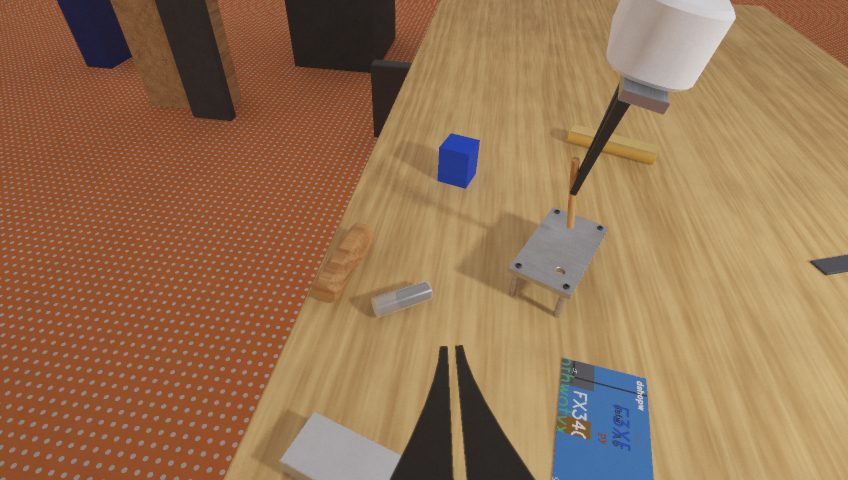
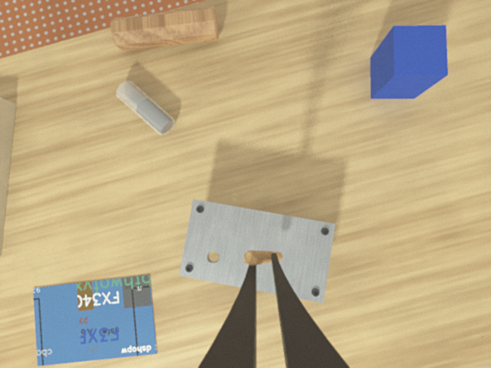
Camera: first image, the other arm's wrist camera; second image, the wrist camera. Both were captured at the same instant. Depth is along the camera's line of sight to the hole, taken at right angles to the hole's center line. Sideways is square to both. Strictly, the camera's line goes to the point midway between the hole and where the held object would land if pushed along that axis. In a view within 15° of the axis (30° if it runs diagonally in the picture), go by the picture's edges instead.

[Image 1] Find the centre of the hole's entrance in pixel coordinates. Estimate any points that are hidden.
(560, 270)
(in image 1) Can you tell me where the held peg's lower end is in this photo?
(570, 226)
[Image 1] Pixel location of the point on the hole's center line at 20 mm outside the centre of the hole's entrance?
(567, 250)
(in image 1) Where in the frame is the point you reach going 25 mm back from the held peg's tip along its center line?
(571, 203)
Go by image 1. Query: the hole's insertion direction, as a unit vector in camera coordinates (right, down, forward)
[-0.03, 0.74, 0.67]
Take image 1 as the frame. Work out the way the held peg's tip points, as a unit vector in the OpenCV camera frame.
[0.18, 0.64, 0.75]
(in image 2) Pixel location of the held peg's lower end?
(278, 256)
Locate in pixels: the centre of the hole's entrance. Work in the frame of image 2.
(213, 257)
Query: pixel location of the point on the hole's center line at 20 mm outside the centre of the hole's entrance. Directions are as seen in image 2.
(207, 263)
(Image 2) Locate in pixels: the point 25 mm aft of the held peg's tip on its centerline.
(270, 256)
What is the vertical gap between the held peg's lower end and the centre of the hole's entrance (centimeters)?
1.1
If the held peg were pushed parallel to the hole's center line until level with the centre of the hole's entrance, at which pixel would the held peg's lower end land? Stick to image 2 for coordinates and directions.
(277, 253)
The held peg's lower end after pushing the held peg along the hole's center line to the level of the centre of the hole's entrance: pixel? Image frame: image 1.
(566, 237)
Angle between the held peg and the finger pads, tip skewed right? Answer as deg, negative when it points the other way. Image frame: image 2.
11
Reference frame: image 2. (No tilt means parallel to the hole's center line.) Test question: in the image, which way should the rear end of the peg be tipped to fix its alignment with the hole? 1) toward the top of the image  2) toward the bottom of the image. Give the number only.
2
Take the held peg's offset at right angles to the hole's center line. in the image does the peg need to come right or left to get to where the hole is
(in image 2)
left
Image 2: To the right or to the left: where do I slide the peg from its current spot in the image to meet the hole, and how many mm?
To the left, 39 mm
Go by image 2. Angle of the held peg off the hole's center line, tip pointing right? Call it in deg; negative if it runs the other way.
12
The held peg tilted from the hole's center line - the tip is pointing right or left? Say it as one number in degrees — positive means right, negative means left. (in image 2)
12
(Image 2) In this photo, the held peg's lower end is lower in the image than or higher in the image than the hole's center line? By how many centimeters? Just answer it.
0.3 cm higher
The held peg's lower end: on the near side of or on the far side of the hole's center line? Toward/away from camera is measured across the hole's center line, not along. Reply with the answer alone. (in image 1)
Far side
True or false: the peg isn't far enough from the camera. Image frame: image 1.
False
